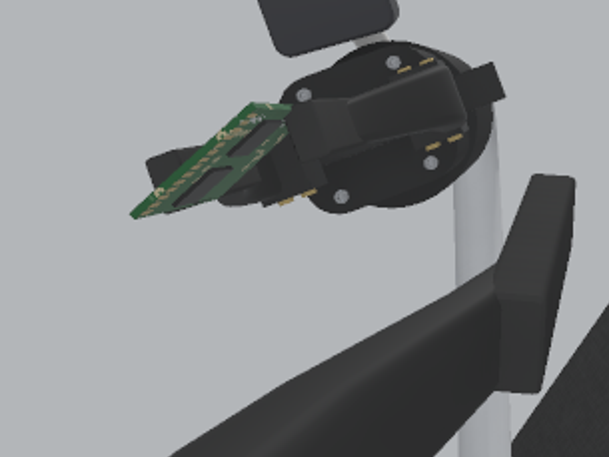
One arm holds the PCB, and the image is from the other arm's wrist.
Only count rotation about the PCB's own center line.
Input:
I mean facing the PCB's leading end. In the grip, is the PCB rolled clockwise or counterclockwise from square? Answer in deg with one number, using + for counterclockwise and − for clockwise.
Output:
24
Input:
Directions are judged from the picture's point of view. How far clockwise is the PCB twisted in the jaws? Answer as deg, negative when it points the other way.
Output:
-24
